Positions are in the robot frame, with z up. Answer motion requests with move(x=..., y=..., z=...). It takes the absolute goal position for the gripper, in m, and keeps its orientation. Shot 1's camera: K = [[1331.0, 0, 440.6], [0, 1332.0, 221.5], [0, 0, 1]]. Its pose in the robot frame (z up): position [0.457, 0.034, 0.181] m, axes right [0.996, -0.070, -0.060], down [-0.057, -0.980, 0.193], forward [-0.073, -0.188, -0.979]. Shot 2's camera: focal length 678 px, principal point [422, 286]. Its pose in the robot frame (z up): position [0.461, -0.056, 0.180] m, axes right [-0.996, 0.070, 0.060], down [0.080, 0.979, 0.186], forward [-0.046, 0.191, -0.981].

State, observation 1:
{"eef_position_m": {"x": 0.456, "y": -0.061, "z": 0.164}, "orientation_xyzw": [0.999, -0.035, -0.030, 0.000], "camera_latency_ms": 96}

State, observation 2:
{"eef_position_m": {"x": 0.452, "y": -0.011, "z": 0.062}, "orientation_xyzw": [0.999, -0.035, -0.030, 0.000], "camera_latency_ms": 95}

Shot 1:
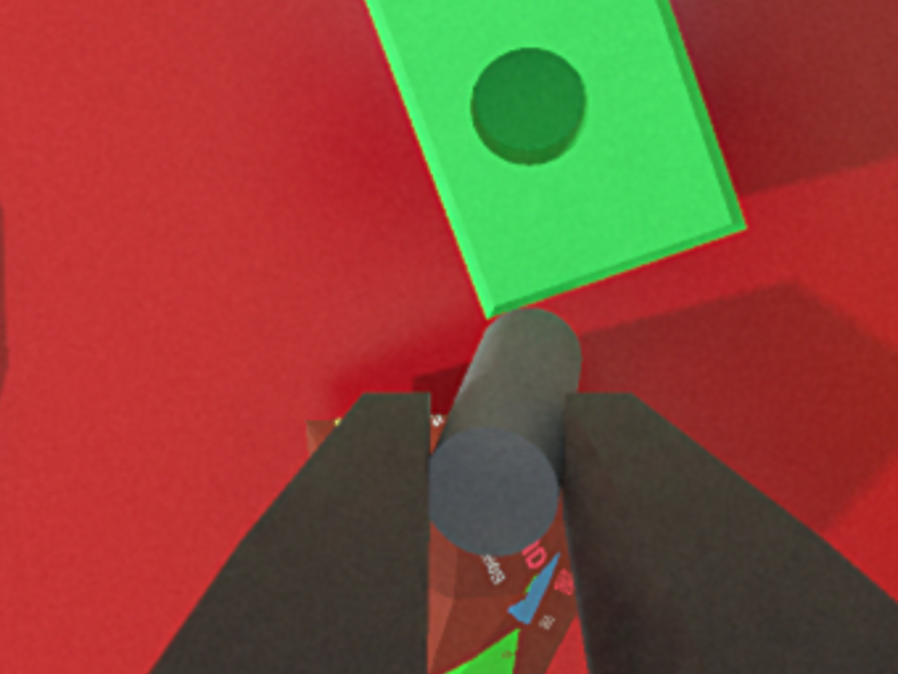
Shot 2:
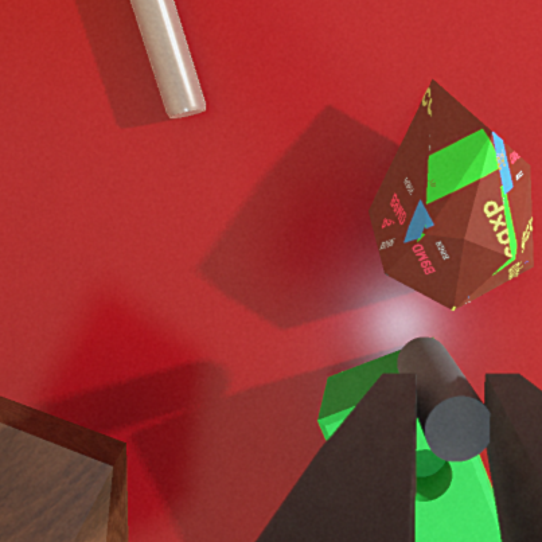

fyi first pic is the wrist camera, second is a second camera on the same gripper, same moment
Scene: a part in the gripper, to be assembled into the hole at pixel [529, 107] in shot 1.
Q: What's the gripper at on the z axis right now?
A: 0.062
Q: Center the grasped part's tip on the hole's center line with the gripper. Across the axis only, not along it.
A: move(x=0.454, y=0.017, z=0.062)
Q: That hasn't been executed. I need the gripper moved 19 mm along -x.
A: move(x=0.433, y=-0.011, z=0.062)
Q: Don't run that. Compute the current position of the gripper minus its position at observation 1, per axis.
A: {"x": -0.004, "y": 0.050, "z": -0.102}
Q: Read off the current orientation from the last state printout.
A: [0.999, -0.035, -0.030, 0.000]
